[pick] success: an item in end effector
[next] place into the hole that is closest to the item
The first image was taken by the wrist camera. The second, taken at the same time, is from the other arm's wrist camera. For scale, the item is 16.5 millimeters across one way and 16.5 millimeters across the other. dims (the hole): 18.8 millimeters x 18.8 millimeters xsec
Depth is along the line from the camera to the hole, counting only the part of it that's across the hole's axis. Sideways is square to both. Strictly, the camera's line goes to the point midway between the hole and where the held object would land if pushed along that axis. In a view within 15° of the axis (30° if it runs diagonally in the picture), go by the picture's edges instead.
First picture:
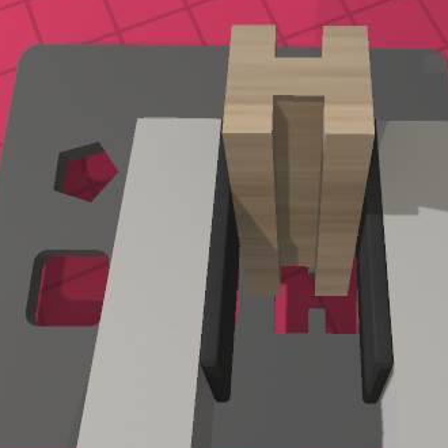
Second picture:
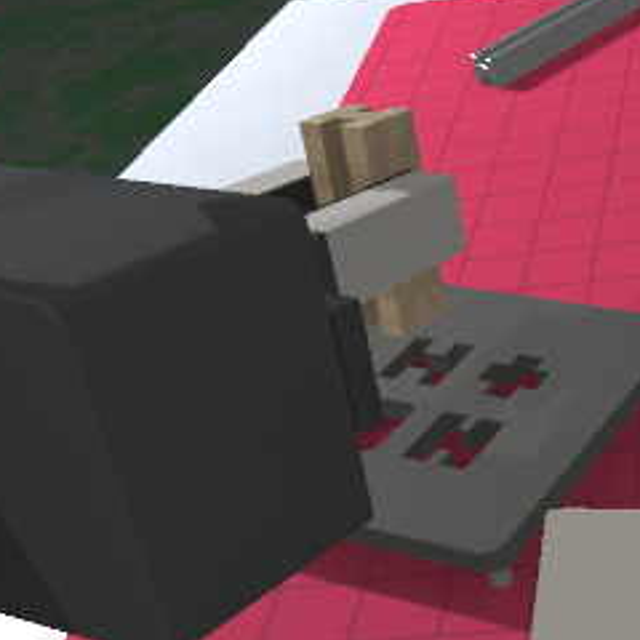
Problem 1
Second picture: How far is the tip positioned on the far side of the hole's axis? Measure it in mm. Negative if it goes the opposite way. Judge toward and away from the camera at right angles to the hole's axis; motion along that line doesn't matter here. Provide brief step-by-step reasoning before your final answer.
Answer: Tip at (396, 319), hole at (453, 439)
Gap along the axis ≈ 33.2 mm
Pushed straight in, it lands at (439, 436)
Its miss has a component of 8.0 px to the far side
Scale that way ≈ 2.31 px/mm
Offset = 8.0 / 2.31 = 3.5 mm
=> 3.5
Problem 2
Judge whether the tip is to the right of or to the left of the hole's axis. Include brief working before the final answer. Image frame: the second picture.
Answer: Tip at (396, 319), hole at (453, 439)
Gap along the axis ≈ 33.2 mm
Pushed straight in, it lands at (439, 436)
Its miss has a component of 12.5 px left
Scale that way ≈ 4.16 px/mm
Offset = 12.5 / 4.16 = 3.0 mm
=> Left
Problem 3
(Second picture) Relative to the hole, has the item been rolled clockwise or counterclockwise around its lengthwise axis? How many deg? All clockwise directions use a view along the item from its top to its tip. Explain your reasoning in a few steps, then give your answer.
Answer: Across its tip, its midline runs from (367, 314) to (425, 323)
Matched to the hole, that would run from (367, 314) to (425, 323)
So it's rolled about 0°
=> 0 deg
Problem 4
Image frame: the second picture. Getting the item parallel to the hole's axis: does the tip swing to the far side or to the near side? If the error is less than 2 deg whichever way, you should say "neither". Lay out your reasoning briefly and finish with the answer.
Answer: If it were straight, the item would be seen about 61° from end-on
It's seen about 71° from end-on
Its top leans 71 - 61 = 10° to the far side, so its tip points to the near side
=> Far side
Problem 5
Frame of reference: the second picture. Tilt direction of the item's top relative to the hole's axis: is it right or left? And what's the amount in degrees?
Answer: Right, 8 deg
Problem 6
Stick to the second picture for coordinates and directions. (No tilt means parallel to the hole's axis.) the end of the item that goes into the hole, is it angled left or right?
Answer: left
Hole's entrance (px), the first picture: (317, 290)
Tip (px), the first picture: (297, 251)
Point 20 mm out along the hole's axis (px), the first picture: (321, 269)
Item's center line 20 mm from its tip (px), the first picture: (298, 189)
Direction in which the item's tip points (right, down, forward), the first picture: [0.00, 0.55, 0.84]
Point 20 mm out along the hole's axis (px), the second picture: (429, 371)
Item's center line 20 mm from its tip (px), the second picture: (379, 231)
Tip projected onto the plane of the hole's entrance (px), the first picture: (296, 288)
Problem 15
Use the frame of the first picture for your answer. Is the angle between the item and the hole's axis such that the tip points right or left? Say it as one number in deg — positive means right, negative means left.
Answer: 0
